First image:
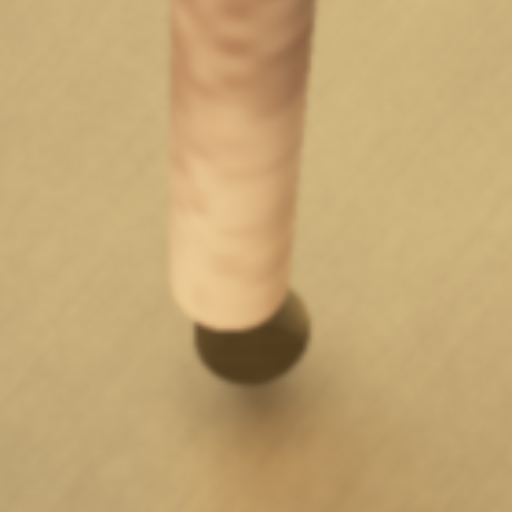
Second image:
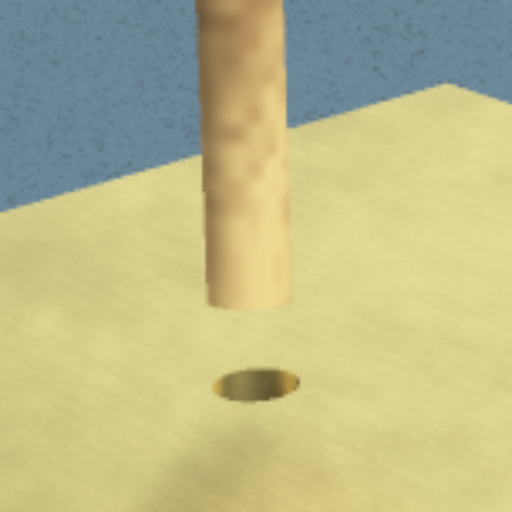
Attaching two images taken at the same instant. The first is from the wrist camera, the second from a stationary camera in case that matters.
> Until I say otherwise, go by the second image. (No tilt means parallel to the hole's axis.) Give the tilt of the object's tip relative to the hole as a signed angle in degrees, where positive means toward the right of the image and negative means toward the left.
-2°
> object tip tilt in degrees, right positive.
-2
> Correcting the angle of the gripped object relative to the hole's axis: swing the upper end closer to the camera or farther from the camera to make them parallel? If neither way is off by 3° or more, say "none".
closer
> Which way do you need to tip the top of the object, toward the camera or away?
toward
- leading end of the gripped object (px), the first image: (229, 275)
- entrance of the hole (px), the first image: (252, 331)
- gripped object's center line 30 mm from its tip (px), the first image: (242, 30)
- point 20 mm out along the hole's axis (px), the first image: (220, 194)
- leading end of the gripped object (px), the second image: (249, 300)
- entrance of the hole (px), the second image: (256, 384)
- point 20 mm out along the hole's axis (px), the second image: (241, 192)
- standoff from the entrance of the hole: 9 mm
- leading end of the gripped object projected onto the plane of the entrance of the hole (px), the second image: (256, 387)
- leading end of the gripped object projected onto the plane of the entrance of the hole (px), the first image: (243, 333)
